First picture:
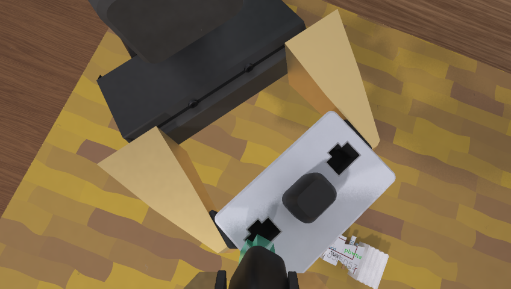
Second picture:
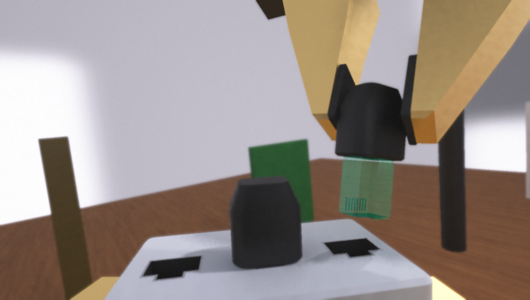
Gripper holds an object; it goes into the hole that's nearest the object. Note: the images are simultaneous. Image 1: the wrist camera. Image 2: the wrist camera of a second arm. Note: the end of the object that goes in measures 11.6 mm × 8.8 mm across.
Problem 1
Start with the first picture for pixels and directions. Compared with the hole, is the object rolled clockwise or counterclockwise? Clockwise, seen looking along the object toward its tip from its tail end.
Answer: counterclockwise
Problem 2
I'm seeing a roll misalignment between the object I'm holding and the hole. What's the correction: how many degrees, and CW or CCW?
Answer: 18° CW
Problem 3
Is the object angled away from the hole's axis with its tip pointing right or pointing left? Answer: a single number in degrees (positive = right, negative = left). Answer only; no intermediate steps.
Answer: 2
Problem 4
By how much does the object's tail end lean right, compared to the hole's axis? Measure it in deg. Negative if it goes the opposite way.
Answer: -2
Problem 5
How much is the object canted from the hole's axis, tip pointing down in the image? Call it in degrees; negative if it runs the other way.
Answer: -11
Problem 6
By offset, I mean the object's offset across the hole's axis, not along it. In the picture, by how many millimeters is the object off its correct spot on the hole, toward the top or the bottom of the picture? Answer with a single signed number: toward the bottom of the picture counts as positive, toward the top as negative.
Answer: +4.4 mm
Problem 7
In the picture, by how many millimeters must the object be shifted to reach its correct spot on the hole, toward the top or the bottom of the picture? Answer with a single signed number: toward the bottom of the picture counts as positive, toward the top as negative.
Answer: -4.4 mm
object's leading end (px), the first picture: (257, 252)
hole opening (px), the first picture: (262, 235)
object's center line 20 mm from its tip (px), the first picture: (257, 283)
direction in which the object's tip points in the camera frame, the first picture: [0.00, -0.04, 1.00]
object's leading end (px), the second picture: (364, 215)
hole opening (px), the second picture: (350, 246)
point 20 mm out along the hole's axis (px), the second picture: (349, 169)
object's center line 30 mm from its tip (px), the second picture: (372, 102)
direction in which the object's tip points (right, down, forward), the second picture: [-0.09, 0.99, -0.05]
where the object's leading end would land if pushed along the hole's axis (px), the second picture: (364, 241)
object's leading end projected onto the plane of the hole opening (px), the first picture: (256, 247)
